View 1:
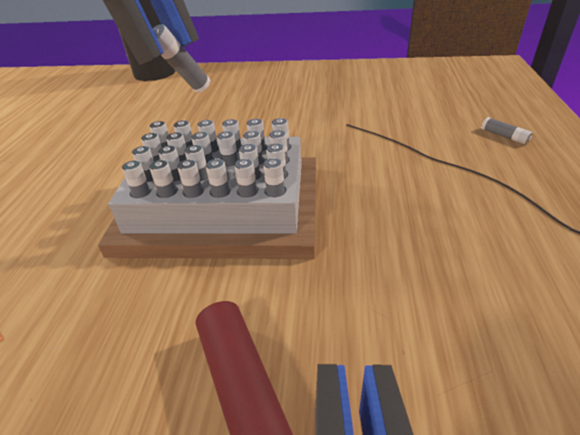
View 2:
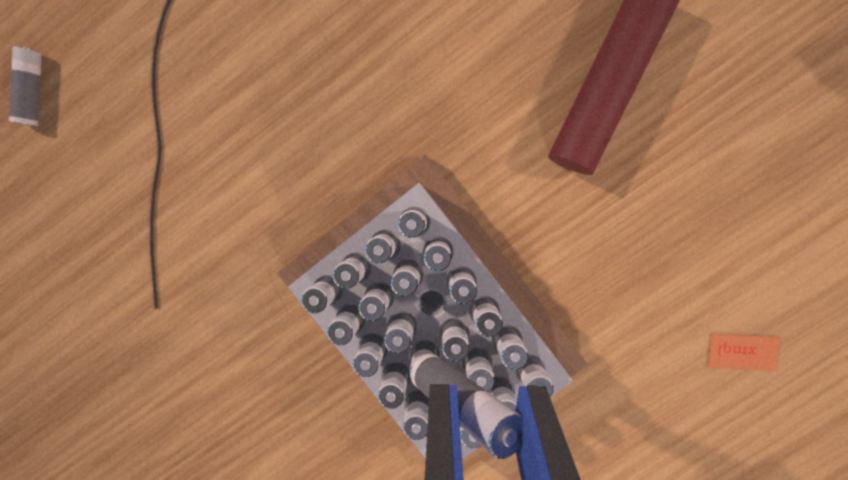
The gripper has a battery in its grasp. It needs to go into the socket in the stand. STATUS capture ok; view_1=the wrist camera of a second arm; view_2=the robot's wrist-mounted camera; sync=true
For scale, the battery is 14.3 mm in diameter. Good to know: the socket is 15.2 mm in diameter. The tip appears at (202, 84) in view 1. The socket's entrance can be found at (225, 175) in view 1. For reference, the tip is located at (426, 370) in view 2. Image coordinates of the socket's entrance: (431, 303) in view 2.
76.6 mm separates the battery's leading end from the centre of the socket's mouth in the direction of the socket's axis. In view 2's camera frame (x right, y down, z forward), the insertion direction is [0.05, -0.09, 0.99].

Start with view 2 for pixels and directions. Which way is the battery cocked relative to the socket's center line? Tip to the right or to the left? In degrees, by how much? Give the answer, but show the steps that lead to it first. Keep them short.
Tip at (426, 370)
50 mm back along its center line: (508, 436)
If it were straight, that would be at (419, 444)
The difference has a component of 90.7 px to the right
At about 3.48 px/mm, that's 90.7 / 3.48 = 26.1 mm
Its back end leans asin(26.1 / 50) = 31° that way, so its tip points to the left
=> Left, 31 degrees

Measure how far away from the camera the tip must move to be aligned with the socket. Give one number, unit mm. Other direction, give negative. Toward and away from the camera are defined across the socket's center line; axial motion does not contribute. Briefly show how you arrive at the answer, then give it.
View 2: tip at (426, 370), socket at (431, 303)
View 1: tip at (202, 84), socket at (225, 175)
Let g be the gap along the axis, d the offset away from view 2's camera, and s the offset to the right in view 2
s ≈ 0.7 mm
In view 2 it looks 26.8 mm out along the axis: 0.25 g + 0.97 d - 0.01 s = 26.8
In view 1 it looks 67.5 mm out along the axis: 0.83 g + 0.48 d - 0.28 s = 67.5
Solving: g = 77.1 mm, d = 7.8 mm
=> -7.8
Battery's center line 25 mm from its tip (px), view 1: (180, 60)
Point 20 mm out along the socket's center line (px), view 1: (221, 154)
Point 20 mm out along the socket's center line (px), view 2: (430, 313)
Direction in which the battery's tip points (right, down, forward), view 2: [-0.48, -0.10, 0.87]
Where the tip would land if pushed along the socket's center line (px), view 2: (431, 317)
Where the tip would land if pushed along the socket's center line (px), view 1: (219, 171)
